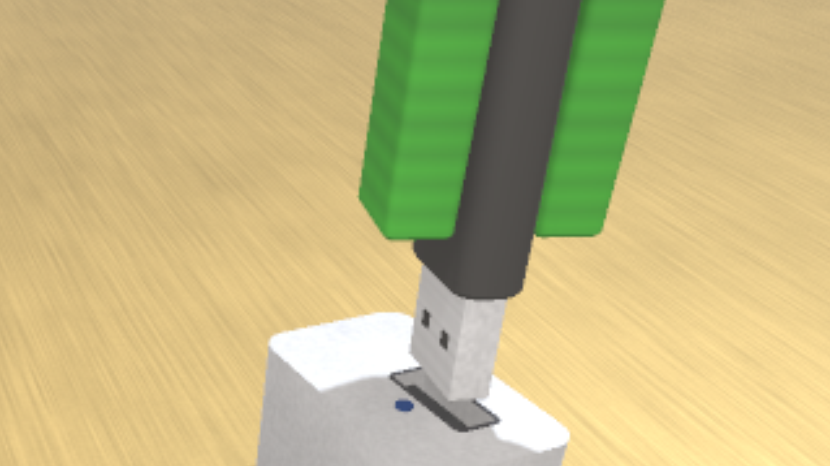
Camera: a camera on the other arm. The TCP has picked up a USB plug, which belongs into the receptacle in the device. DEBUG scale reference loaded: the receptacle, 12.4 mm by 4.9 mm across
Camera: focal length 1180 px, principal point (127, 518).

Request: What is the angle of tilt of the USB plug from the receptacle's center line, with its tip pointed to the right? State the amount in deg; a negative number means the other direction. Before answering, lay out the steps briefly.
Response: Tip at (446, 375)
30 mm back along its center line: (495, 93)
If it were straight, that would be at (504, 97)
The difference has a component of 10.2 px to the left
At about 10.88 px/mm, that's 10.2 / 10.88 = 0.9 mm
Its top leans asin(0.9 / 30) = 2° that way, so its tip points to the right
Final answer: 2
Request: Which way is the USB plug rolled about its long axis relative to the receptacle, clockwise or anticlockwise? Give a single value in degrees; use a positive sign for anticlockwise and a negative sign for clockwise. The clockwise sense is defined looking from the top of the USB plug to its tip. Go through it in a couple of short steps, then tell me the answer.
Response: Across its tip, its midline runs from (427, 377) to (466, 374)
Matched to the receptacle, that would run from (430, 379) to (463, 371)
So it's rolled about 16° clockwise
Final answer: -16
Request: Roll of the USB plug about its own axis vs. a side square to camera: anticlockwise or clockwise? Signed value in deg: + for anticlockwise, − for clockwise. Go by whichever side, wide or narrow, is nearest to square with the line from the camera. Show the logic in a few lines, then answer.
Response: Across its tip, its midline runs from (427, 377) to (466, 374)
Square to the camera, that would run from (426, 373) to (468, 378)
So it's rolled about 26° anticlockwise
Final answer: 26
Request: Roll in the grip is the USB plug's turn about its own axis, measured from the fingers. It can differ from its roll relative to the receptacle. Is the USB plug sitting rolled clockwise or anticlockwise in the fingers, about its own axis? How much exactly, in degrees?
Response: anticlockwise, 4°
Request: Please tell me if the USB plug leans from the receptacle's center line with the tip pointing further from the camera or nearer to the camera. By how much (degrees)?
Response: nearer, 2°
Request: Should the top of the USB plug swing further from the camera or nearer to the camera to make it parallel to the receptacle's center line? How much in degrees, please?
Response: nearer, 2°
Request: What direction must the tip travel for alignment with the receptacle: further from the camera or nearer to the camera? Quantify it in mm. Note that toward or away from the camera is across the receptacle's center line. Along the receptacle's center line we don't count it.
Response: further, 0.1 mm
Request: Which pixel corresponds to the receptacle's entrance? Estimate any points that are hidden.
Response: (443, 397)
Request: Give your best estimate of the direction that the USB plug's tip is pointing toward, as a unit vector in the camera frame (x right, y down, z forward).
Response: [0.00, 0.83, 0.56]
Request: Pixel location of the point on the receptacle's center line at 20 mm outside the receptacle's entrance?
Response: (478, 226)
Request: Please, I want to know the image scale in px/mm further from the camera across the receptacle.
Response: 4.5
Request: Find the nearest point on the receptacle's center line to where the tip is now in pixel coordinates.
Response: (447, 375)
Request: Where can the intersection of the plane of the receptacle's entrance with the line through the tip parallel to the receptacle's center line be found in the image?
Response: (442, 398)
